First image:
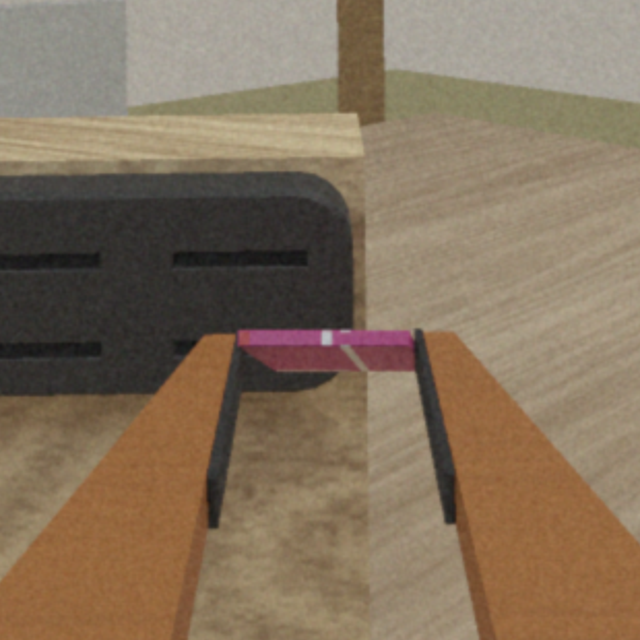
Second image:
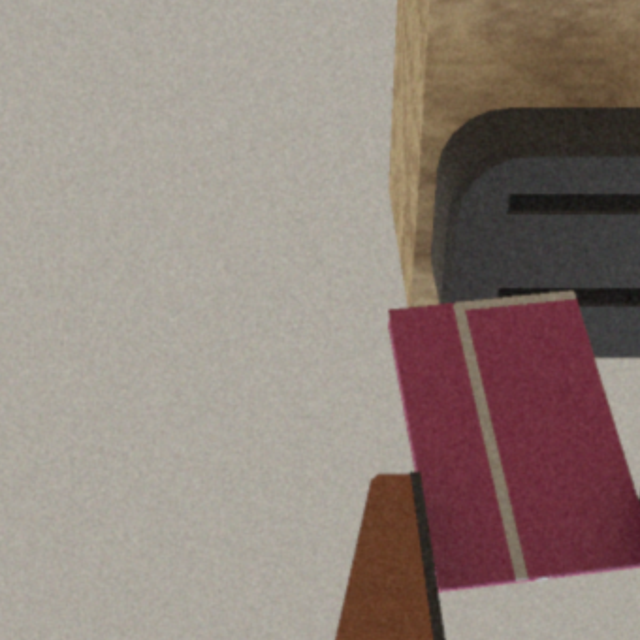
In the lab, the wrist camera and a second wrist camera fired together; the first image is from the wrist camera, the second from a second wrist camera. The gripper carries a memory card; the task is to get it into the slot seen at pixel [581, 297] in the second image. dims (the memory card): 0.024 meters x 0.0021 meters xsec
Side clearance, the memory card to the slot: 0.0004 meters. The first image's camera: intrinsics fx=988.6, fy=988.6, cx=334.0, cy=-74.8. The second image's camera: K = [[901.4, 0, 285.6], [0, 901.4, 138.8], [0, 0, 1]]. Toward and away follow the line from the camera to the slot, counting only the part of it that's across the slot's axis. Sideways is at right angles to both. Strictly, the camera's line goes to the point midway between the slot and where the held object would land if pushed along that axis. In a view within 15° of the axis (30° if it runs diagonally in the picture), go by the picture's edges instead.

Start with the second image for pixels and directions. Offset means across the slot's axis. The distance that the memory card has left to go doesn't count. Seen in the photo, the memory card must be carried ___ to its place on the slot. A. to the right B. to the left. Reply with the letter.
A
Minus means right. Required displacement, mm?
-13.2 mm
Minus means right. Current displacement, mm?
13.2 mm
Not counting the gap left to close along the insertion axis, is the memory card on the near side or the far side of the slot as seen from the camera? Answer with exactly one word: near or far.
near
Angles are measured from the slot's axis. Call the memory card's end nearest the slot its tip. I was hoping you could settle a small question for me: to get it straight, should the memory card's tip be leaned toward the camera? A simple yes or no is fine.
No
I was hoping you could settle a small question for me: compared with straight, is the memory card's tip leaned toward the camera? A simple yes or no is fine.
Yes
